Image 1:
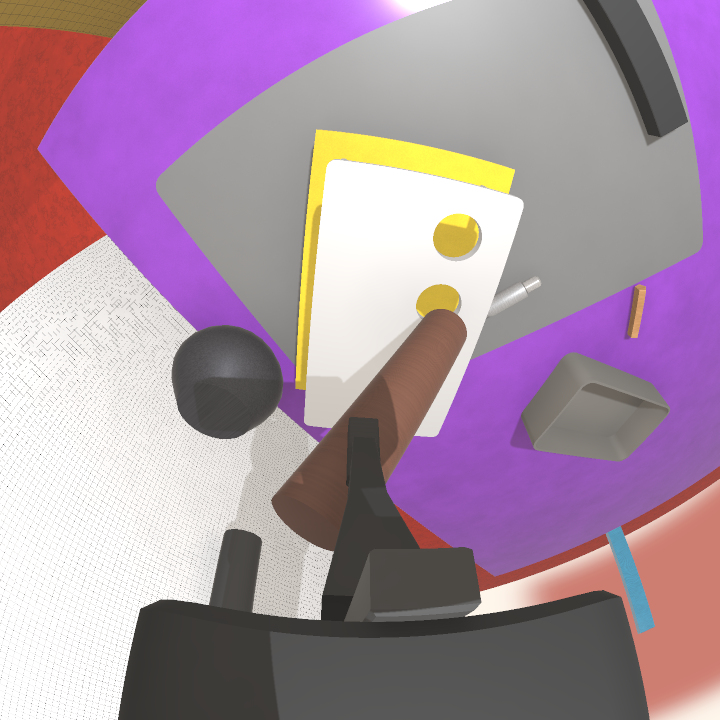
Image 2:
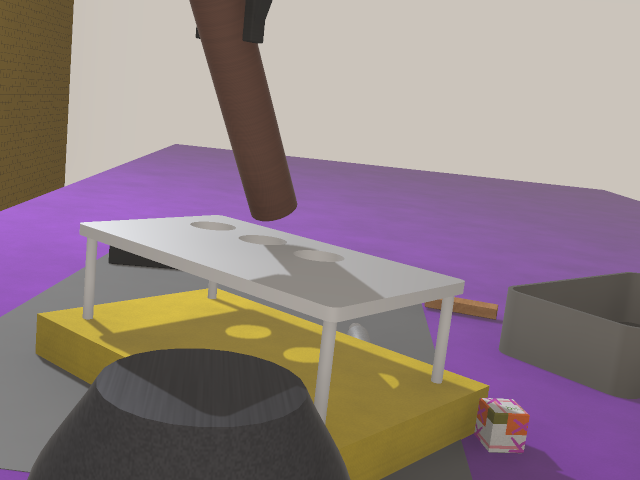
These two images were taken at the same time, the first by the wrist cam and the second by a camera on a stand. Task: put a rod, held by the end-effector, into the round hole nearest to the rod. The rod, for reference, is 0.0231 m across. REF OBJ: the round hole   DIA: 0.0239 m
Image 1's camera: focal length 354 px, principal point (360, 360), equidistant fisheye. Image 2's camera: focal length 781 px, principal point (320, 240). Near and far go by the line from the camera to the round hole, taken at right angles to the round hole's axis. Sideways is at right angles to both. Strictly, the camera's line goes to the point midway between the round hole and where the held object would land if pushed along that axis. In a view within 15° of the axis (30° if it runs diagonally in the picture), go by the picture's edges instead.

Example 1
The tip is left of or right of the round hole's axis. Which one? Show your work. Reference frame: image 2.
Tip at (274, 208), round hole at (262, 239)
Gap along the axis ≈ 16.6 mm
Pushed straight in, it lands at (270, 241)
Its miss has a component of 8.0 px right
Scale that way ≈ 2.05 px/mm
Offset = 8.0 / 2.05 = 3.9 mm
=> right

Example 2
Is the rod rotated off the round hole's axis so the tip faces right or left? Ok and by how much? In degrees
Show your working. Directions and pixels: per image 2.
Tip at (274, 208)
50 mm back along its center line: (248, 114)
If it were straight, that would be at (284, 104)
The difference has a component of 33.7 px left
At about 2.18 px/mm, that's 33.7 / 2.18 = 15.5 mm
Its back end leans asin(15.5 / 50) = 18° that way, so its tip points right
=> 18° right

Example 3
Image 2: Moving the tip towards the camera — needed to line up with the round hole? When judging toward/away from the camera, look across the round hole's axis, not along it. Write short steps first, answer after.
Image 2: tip at (274, 208), round hole at (262, 239)
Image 1: tip at (443, 330), round hole at (439, 305)
Let g be the gap along the axis, d the offset away from image 2's camera, and s the offset to the right in image 2
s ≈ 3.9 mm
In image 2 it looks 15.8 mm out along the axis: 0.98 g + 0.19 d = 15.8
In image 1 it looks -2.3 mm across the axis (right is positive): 0.98 d + 0.18 s = -2.3
Solving: g = 16.7 mm, d = -3.1 mm
=> no

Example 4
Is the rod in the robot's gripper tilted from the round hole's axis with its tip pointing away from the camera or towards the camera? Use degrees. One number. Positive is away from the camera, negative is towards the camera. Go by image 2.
+23

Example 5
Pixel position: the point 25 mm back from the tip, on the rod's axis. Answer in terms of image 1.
(426, 356)

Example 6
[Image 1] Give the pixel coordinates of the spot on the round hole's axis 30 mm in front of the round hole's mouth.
(451, 338)

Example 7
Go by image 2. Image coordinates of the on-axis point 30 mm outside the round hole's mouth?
(268, 179)

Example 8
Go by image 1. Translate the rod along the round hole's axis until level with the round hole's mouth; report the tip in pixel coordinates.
(437, 313)
